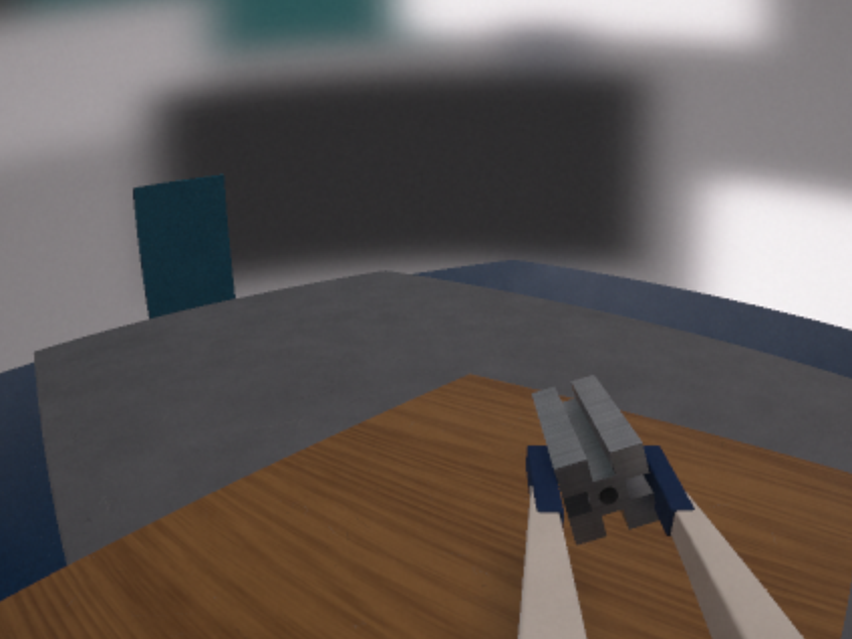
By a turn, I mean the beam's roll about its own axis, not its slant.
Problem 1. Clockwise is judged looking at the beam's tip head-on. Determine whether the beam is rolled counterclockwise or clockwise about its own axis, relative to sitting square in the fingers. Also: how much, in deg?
Clockwise, 18.0 degrees
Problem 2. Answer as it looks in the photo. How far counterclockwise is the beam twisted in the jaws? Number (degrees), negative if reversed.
18.0
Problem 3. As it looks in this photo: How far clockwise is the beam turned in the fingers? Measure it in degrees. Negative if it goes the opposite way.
-18.0
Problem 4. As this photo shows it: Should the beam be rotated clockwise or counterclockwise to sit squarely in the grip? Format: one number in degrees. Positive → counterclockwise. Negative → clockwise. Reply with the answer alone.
-18.0
